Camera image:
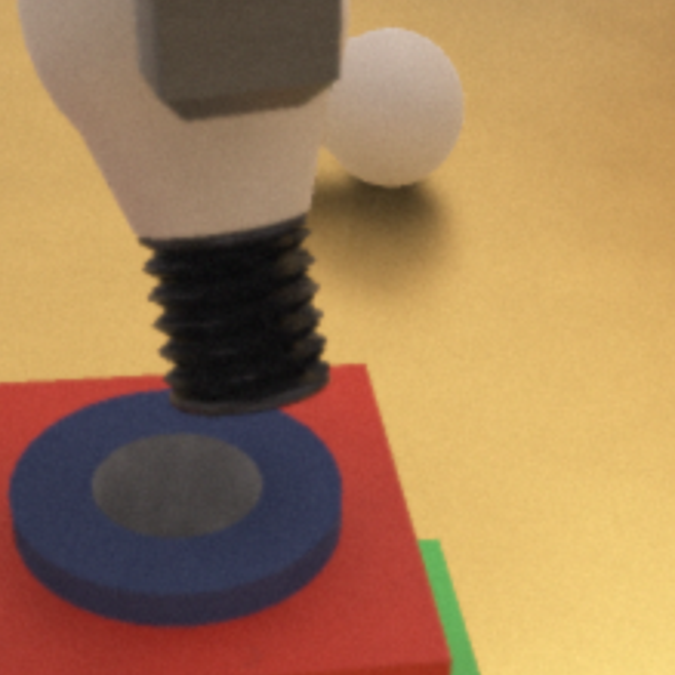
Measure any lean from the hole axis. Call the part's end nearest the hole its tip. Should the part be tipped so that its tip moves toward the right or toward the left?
Its tip should move toward the left.

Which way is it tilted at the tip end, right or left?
right

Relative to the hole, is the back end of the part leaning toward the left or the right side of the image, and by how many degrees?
Toward the left side, 8 degrees

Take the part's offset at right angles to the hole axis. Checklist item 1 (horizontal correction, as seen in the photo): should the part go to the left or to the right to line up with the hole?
Left

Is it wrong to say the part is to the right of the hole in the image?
No

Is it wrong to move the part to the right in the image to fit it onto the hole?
Yes

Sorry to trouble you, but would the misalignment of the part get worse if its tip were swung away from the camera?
No

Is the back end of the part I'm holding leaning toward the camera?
No.

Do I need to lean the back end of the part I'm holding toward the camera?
Yes.

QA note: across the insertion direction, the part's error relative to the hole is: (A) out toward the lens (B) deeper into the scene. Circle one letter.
B

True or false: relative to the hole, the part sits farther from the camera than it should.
True
